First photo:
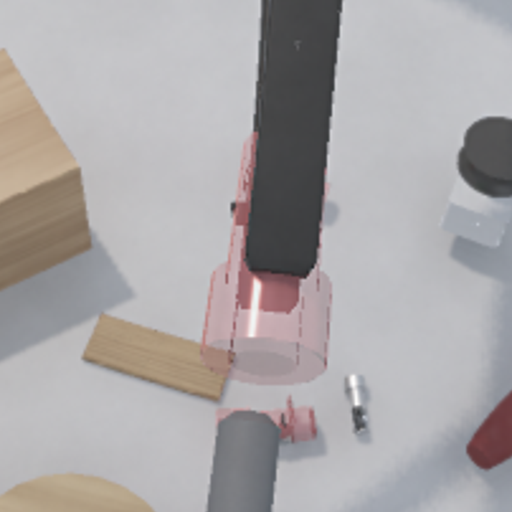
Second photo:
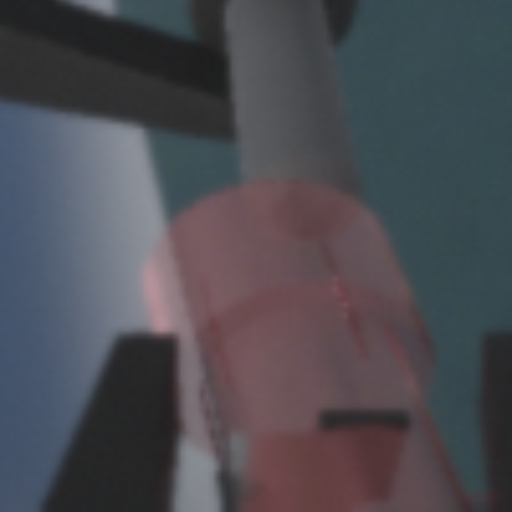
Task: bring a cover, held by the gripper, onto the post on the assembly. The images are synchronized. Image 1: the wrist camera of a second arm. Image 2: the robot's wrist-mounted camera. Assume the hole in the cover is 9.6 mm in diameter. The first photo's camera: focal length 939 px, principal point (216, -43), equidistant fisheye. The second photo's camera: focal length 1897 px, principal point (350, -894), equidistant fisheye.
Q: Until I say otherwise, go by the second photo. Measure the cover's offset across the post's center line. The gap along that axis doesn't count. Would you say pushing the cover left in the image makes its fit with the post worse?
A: Yes
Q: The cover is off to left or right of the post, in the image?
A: Left
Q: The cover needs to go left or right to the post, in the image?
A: Right
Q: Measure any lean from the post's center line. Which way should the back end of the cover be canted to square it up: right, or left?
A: It should be canted left.
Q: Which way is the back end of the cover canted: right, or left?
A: It's canted right.
